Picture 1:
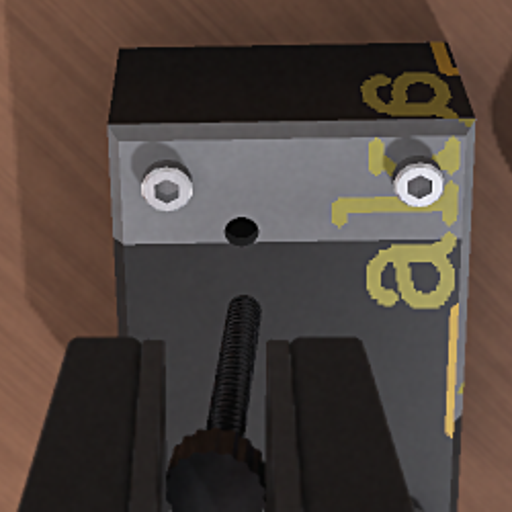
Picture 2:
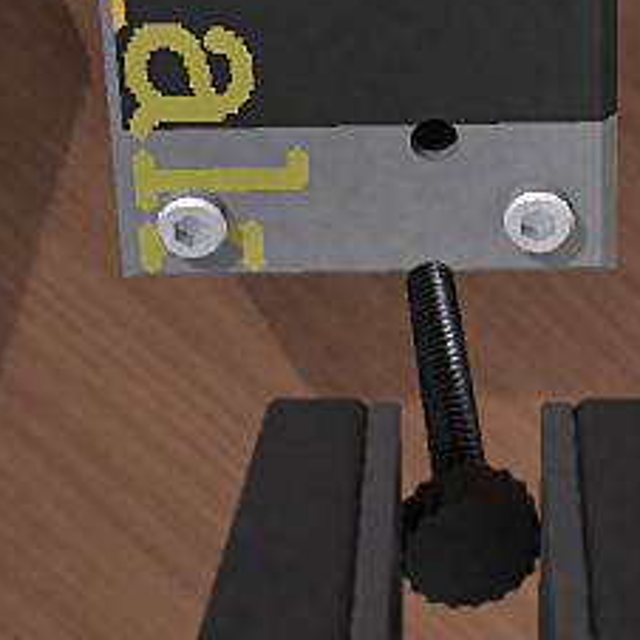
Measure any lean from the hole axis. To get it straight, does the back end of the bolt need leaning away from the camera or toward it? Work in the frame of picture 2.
Toward the camera
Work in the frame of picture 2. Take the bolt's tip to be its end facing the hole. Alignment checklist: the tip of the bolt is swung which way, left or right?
left
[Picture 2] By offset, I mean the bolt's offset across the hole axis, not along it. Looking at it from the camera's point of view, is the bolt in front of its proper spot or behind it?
behind
